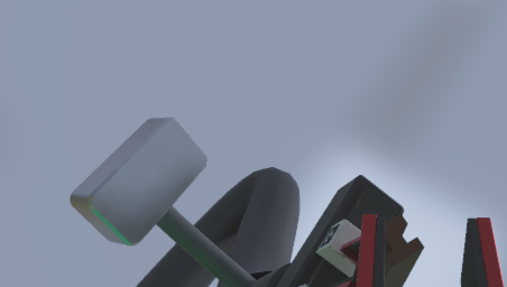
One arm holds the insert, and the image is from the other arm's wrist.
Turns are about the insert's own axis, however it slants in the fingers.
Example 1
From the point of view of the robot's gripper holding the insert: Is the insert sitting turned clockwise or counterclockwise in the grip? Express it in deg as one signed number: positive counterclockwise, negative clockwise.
29.7

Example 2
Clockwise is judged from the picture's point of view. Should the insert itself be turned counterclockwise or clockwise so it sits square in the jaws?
Counterclockwise

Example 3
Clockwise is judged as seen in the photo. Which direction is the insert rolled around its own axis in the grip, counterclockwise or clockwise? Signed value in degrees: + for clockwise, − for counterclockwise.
29.7

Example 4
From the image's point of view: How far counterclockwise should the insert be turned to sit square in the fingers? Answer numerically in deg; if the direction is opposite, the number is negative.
29.7
